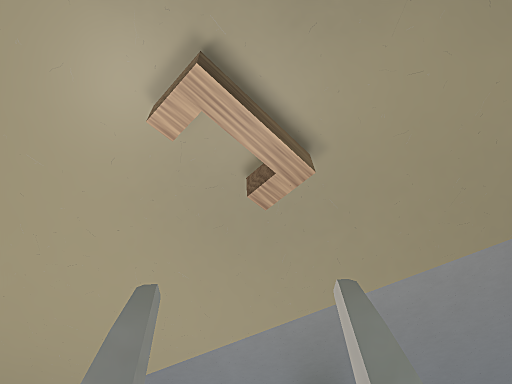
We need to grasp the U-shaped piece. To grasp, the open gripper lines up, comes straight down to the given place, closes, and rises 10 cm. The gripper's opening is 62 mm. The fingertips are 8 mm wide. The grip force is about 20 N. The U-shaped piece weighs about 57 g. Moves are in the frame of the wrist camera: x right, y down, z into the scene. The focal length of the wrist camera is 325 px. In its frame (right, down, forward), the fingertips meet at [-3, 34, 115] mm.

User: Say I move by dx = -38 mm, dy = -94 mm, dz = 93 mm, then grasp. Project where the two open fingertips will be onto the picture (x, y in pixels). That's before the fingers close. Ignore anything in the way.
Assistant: [143, 97] and [241, 97]

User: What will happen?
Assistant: A finger hits the U-shaped piece on the way in.

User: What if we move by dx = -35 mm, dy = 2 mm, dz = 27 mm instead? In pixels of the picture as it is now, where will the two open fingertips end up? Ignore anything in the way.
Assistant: [96, 275] and [240, 272]

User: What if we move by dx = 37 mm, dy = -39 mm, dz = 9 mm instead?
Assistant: [264, 179] and [424, 178]
